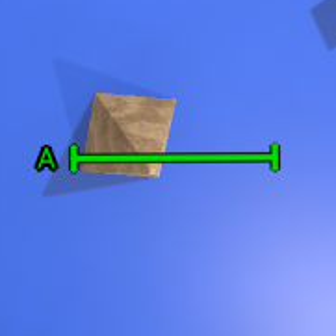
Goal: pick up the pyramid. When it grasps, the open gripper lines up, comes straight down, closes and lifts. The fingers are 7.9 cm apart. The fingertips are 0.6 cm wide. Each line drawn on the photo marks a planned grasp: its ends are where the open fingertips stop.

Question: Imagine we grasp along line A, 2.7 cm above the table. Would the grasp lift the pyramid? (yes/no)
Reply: yes
